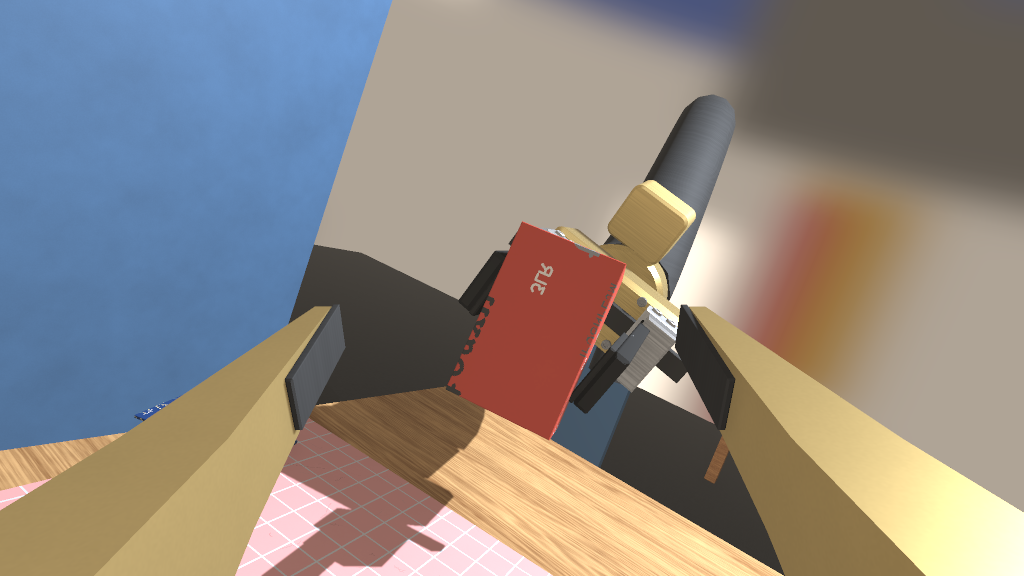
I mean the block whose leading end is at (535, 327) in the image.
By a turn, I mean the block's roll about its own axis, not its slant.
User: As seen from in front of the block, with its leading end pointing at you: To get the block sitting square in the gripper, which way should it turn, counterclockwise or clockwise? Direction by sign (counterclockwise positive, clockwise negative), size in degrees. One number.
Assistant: -16

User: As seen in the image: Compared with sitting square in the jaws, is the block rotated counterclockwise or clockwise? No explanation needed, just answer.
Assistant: counterclockwise

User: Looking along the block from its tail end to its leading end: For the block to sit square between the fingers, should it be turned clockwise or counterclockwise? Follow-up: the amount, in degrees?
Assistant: 16° counterclockwise

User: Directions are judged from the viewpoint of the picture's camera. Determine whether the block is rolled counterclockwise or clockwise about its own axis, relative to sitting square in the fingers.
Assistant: counterclockwise
